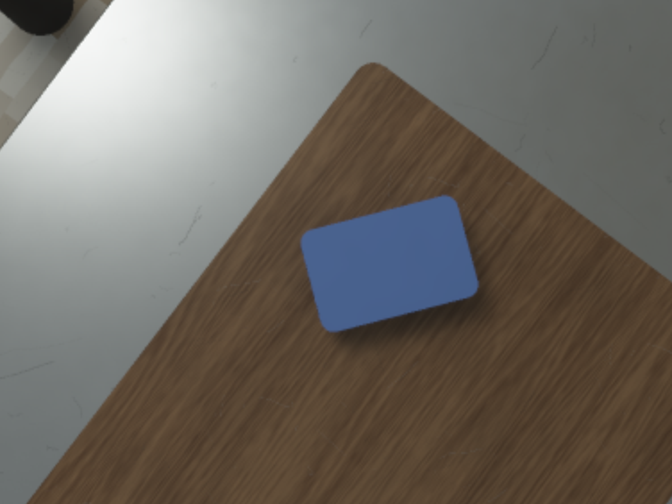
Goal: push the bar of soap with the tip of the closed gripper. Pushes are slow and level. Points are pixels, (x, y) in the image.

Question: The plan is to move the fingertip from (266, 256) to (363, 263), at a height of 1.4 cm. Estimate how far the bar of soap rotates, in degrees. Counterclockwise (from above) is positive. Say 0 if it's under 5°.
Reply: 0
